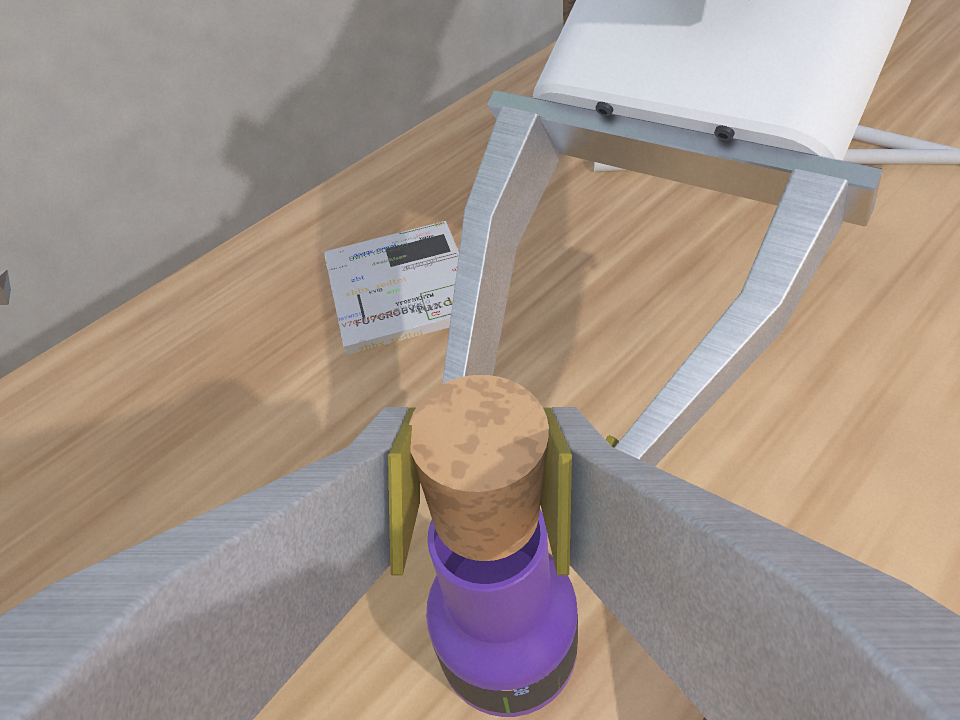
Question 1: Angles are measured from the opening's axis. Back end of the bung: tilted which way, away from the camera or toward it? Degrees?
Toward the camera, 2°

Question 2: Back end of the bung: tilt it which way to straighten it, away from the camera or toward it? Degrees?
Away from the camera, 2°

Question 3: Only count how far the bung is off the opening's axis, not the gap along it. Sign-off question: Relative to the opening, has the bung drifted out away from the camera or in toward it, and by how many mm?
In toward the camera, 3.9 mm

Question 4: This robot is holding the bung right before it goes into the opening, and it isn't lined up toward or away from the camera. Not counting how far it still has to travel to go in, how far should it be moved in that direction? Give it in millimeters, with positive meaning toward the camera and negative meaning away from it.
-3.9 mm

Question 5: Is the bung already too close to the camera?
Yes

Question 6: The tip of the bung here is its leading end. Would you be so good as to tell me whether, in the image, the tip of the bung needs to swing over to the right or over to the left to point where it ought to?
It needs to swing 2° over to the right.

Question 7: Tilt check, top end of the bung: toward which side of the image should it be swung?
Left

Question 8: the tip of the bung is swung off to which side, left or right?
left

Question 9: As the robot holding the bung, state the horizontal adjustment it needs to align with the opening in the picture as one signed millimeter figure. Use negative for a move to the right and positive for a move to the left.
+0.6 mm

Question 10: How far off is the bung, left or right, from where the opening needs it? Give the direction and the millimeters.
0.6 mm right

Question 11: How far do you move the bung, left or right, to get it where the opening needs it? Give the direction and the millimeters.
0.6 mm left
